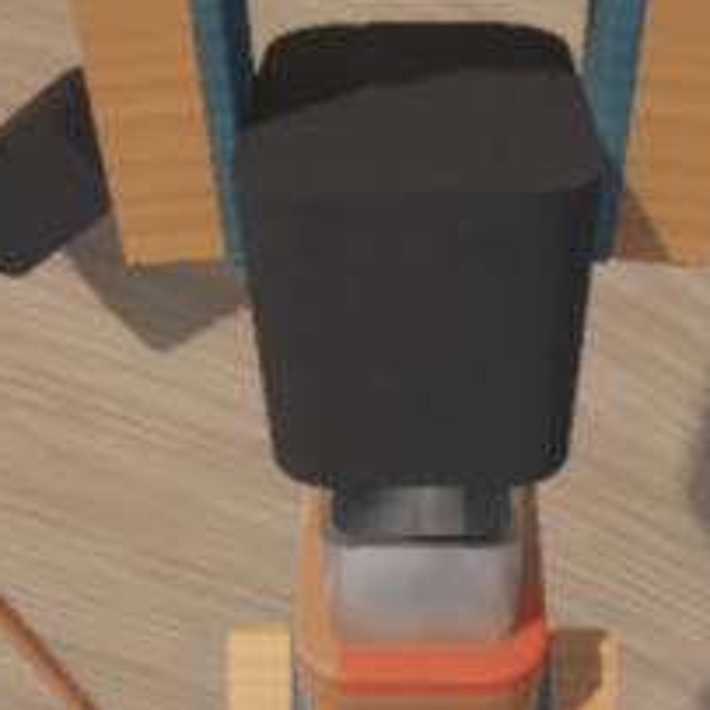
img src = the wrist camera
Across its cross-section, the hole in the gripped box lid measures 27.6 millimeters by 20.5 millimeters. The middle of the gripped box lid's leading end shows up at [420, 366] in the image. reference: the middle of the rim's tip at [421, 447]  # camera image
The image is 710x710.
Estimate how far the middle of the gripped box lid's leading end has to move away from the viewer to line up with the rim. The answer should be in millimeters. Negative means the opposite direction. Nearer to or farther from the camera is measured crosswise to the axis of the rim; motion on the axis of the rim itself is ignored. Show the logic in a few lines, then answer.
Leading end at [420, 366], rim at [421, 447]
Gap along the axis ≈ 13.2 mm
Pushed straight on, it lands at [421, 469]
Its miss has a component of 22.4 px toward the viewer
Scale that way ≈ 7.12 px/mm
Offset = 22.4 / 7.12 = 3.1 mm
Answer: 3.1

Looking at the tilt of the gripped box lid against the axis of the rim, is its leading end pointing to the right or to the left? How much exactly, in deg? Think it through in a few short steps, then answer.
Leading end at [420, 366]
20 mm back along its center line: [418, 169]
If it were straight, that would be at [420, 172]
The difference has a component of 2.1 px to the left
At about 13.34 px/mm, that's 2.1 / 13.34 = 0.2 mm
Its back end leans asin(0.2 / 20) = 1° that way, so its leading end points to the right
Answer: 1° right

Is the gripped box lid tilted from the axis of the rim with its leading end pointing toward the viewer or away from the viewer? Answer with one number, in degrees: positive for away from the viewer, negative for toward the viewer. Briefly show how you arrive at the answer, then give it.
If it were straight, the gripped box lid would be seen about 50° from end-on
It's seen about 51° from end-on
Its back end leans 51 - 50 = 1° away from the viewer, so its leading end points toward the viewer
Answer: -1
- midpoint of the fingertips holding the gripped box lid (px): [418, 223]
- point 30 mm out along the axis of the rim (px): [420, 186]
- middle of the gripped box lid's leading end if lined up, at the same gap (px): [420, 344]
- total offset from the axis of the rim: 3.1 mm
